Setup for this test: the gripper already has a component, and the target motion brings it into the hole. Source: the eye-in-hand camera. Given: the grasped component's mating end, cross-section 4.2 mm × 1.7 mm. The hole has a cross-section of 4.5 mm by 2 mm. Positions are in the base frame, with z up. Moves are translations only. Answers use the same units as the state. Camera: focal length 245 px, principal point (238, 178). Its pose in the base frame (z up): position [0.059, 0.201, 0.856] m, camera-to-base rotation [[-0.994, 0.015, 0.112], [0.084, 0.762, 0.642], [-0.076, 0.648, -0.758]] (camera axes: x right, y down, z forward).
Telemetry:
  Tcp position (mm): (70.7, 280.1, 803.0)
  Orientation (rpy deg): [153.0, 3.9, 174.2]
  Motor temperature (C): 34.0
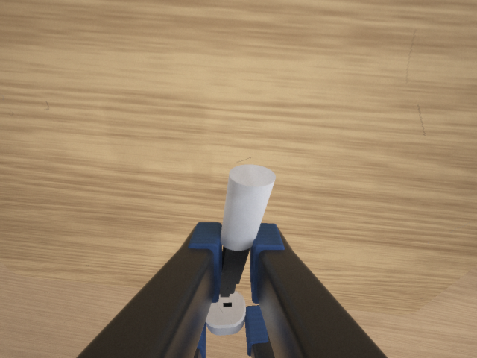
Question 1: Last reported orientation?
[153.0, 3.9, 174.2]
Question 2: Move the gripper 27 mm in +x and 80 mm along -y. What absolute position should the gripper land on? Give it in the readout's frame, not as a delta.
(97.7, 200.1, 803.0)
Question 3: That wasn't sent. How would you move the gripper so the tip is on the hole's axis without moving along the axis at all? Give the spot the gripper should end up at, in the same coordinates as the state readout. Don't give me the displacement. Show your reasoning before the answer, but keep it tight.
Now at (70.7, 280.1, 803.0)
Move by (-1.3, 0.3, 1.2)
x: 70.7 - 1.3 = 69.4
y: 280.1 + 0.3 = 280.4
z: 803.0 + 1.2 = 804.2
Answer: (69.4, 280.4, 804.2)
